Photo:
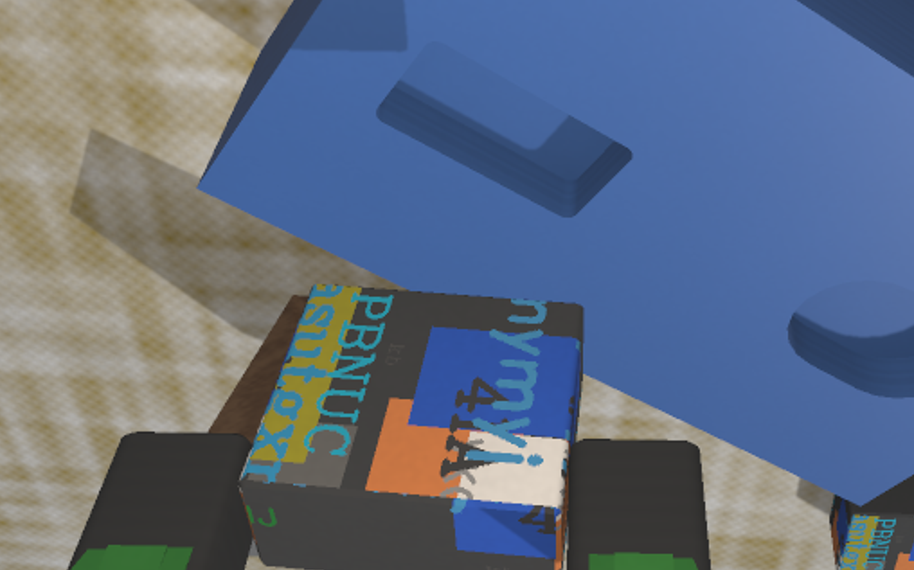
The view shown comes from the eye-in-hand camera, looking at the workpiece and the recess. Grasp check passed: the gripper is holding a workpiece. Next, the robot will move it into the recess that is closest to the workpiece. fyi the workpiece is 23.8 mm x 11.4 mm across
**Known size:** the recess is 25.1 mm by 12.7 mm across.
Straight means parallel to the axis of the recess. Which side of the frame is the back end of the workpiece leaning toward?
Left

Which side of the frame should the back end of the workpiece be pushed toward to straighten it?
Right

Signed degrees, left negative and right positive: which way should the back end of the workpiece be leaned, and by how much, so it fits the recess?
+2.2°

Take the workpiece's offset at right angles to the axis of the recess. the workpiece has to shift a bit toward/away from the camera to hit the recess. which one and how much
toward, 3.4 mm

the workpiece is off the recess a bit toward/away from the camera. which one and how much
away, 3.4 mm

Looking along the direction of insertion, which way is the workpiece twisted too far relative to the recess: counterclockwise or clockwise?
counterclockwise

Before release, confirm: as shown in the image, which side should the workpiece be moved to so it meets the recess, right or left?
Right

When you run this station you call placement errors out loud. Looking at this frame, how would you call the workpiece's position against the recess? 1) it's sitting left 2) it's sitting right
1
